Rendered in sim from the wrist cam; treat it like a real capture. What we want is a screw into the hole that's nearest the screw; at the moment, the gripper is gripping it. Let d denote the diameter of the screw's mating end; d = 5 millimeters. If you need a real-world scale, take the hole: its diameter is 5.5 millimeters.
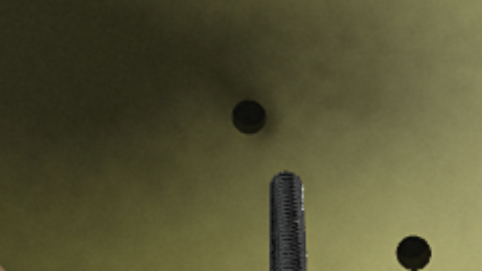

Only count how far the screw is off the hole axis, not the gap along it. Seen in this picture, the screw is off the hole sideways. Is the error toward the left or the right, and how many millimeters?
Toward the right, 6.0 mm
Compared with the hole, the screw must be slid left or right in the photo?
Left
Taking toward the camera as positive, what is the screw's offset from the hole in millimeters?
-5.7 mm
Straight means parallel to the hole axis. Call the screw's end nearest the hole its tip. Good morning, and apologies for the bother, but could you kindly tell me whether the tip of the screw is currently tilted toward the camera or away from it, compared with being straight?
Toward
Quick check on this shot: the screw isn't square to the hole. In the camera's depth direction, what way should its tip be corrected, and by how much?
Away from the camera, 7°
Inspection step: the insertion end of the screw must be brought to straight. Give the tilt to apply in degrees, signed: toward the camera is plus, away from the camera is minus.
-7°
